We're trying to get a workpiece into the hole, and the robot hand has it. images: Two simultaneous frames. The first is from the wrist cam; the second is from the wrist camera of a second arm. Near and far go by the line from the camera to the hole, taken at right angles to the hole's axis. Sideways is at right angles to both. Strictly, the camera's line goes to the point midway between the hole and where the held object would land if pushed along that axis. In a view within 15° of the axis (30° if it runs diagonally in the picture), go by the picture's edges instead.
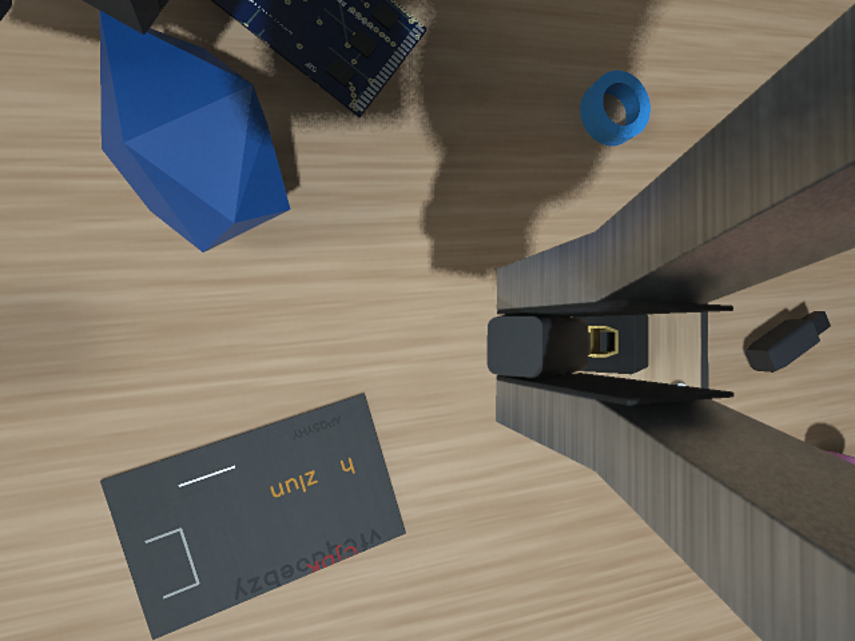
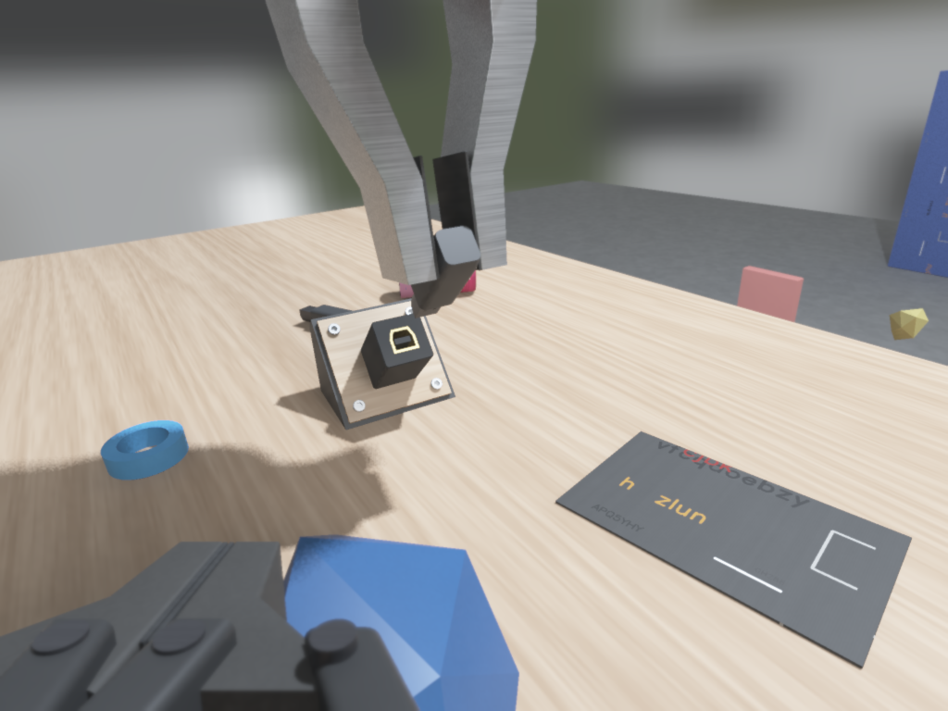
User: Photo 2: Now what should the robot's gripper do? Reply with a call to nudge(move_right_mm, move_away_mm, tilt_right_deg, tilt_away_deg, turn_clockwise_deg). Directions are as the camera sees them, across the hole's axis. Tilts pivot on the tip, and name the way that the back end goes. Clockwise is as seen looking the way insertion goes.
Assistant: nudge(0.0, -0.1, 0, 0, 0)
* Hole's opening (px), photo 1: (602, 341)
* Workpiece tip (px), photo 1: (576, 343)
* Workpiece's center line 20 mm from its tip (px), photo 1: (551, 344)
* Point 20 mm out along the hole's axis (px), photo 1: (586, 342)
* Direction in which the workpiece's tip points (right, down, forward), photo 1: [0.57, 0.03, 0.82]
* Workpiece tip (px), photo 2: (422, 306)
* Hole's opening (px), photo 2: (403, 339)
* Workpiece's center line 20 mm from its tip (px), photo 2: (438, 279)
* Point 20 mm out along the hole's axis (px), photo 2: (415, 318)
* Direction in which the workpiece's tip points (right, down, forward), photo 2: [-0.33, 0.34, 0.88]
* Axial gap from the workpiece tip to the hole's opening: 0.0305 m
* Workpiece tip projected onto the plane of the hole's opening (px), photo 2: (403, 339)
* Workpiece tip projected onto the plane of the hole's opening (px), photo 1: (602, 341)
